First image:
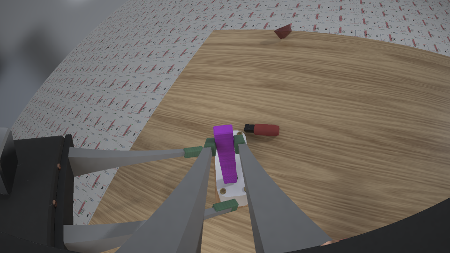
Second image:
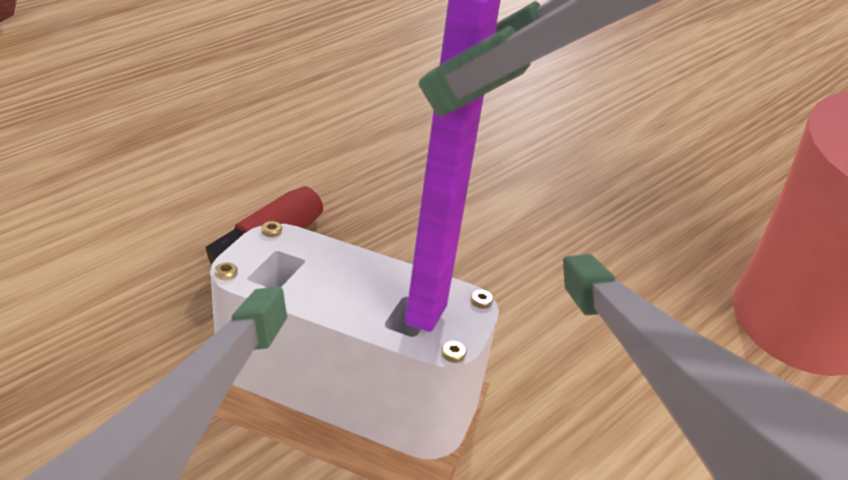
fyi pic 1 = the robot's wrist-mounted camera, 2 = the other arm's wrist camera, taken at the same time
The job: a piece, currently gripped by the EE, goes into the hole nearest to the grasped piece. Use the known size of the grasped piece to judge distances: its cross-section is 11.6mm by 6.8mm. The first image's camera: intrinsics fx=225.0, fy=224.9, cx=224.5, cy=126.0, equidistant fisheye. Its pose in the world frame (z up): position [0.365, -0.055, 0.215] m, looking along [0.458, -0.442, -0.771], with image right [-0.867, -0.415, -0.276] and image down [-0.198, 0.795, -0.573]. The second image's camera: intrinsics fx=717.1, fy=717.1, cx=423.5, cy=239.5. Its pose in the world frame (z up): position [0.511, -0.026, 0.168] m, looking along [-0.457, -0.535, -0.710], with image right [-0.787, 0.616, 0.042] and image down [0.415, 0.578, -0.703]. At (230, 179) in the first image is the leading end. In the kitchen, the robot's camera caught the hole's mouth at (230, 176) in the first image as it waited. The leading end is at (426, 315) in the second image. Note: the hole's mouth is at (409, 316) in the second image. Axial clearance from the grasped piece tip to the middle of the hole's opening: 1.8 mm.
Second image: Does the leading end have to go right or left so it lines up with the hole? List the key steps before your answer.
Leading end at (426, 315), hole at (409, 316)
Gap along the axis ≈ 1.8 mm
Pushed straight in, it lands at (425, 321)
Its miss has a component of 16.4 px right
Scale that way ≈ 4.25 px/mm
Offset = 16.4 / 4.25 = 3.9 mm
Answer: Left
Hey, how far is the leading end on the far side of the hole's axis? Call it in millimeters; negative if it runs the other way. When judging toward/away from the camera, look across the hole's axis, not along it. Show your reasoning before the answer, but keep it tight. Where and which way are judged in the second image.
The second image: leading end at (426, 315), hole at (409, 316)
The first image: leading end at (230, 179), hole at (230, 176)
Let g be the gap along the axis, d the offset away from the second image's camera, and s the offset to the right in the second image
s ≈ 3.9 mm
In the second image it looks 0.7 mm out along the axis: 0.76 g + 0.65 d - 0.01 s = 0.7
In the first image it looks 0.0 mm across the axis (right is positive): 0.97 d + 0.23 s = 0.0
Solving: g = 1.8 mm, d = -0.9 mm
Answer: -0.9
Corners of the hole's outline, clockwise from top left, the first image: (222, 173), (236, 171), (237, 180), (223, 181)
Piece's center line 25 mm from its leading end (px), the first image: (228, 167)
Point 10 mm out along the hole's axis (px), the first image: (229, 171)
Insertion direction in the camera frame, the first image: [0.08, 0.61, 0.79]
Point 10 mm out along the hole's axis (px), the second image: (414, 282)
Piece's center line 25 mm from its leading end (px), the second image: (440, 226)
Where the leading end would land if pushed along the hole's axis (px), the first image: (230, 180)
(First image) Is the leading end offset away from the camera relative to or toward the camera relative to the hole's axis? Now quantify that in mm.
4.0 mm toward
